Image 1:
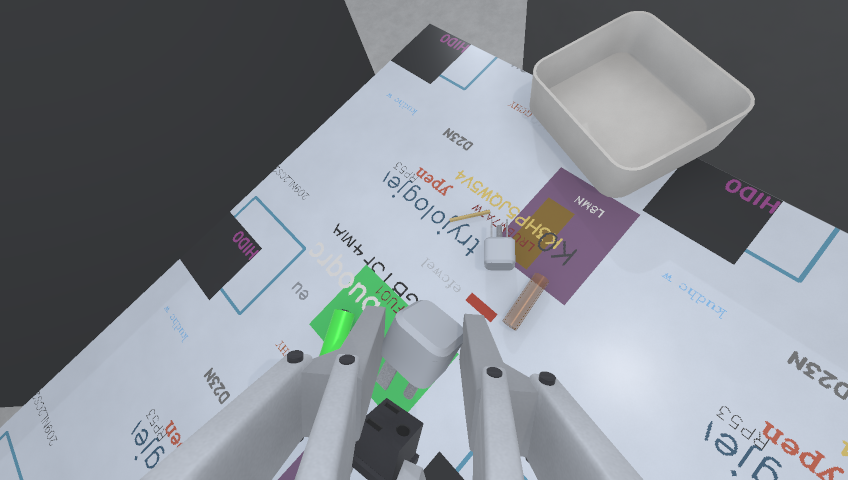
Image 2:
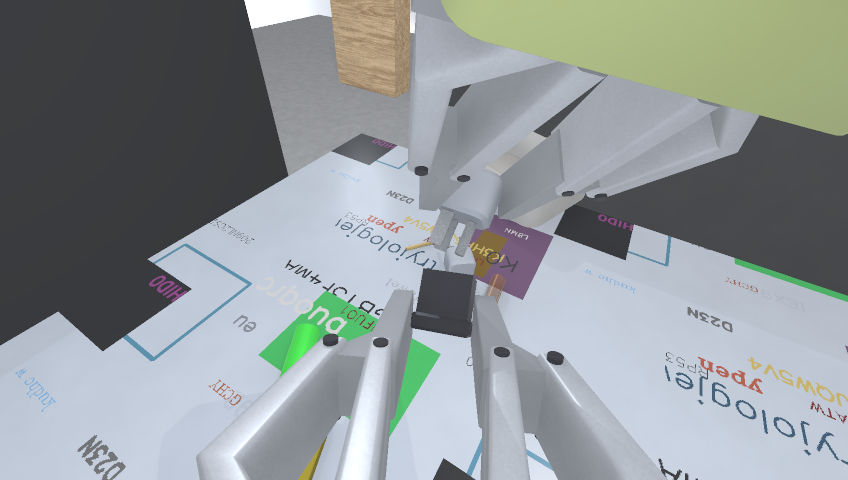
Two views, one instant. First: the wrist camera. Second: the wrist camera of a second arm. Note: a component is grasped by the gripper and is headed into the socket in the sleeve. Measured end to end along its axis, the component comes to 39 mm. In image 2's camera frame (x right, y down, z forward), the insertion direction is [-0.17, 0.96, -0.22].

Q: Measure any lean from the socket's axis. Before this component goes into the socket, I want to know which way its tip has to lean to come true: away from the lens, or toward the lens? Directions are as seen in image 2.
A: Toward the lens
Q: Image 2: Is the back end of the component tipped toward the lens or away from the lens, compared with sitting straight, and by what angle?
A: Toward the lens, 3°
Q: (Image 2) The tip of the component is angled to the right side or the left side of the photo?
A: It is angled to the left side.
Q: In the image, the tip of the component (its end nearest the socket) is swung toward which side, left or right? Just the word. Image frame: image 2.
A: left
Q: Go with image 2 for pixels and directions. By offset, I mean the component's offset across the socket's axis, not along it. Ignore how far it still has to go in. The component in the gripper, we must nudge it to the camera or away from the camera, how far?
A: To the camera, 8 mm.
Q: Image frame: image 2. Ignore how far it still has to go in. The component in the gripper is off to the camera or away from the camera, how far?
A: Away from the camera, 8 mm.
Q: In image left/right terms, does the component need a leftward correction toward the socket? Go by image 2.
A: No
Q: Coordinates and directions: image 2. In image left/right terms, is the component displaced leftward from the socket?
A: Yes
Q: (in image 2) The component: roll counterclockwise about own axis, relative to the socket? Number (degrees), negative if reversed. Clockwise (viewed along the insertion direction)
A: 0
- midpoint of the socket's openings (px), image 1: [392, 422]
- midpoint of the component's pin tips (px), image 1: [398, 385]
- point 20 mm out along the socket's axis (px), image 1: [401, 385]
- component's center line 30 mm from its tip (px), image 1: [424, 338]
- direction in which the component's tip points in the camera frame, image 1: [-0.39, 0.82, 0.42]
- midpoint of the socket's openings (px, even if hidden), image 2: [451, 275]
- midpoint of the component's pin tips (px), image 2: [447, 250]
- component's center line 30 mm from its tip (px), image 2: [471, 193]
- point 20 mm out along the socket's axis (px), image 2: [458, 231]
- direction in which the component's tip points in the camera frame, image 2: [-0.39, 0.91, -0.13]
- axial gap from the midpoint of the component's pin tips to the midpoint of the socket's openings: 12 mm
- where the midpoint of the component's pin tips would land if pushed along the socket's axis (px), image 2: [443, 276]
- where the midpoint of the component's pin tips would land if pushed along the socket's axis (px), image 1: [393, 406]
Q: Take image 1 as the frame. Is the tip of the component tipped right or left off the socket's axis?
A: left
